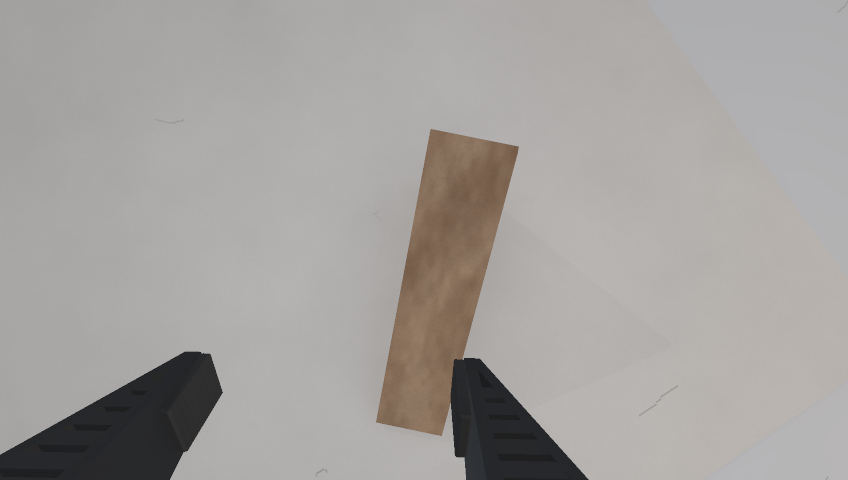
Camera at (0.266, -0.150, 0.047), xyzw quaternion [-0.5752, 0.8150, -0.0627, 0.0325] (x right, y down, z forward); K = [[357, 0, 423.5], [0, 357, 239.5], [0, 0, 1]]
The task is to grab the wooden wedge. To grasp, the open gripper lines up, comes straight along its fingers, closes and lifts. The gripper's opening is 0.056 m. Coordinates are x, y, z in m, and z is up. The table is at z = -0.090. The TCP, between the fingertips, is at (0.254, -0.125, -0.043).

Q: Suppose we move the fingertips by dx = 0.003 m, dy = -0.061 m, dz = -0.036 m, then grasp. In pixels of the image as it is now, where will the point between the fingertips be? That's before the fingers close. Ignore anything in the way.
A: (522, 281)

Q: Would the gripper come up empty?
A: Yes
